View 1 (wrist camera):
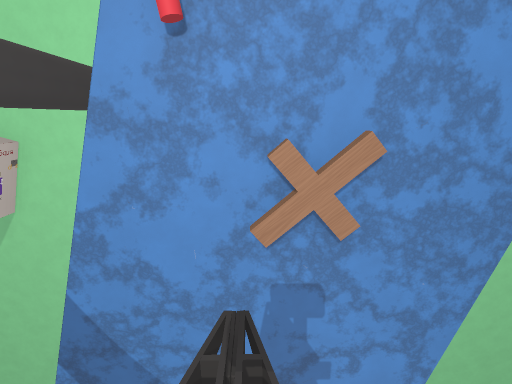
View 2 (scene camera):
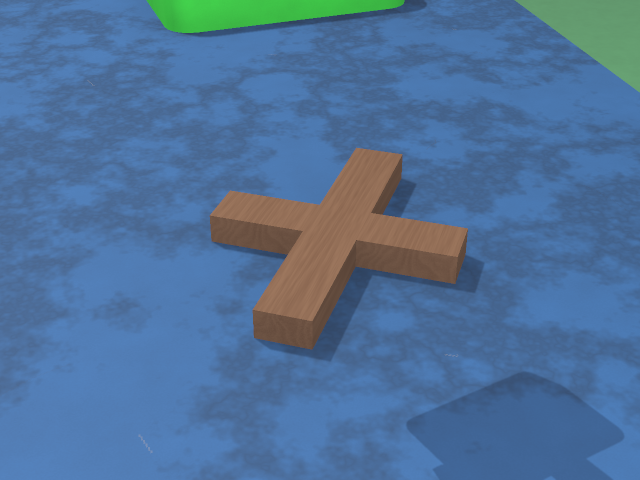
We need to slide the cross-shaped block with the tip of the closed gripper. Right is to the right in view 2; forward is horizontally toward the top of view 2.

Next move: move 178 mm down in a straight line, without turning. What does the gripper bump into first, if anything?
Nothing
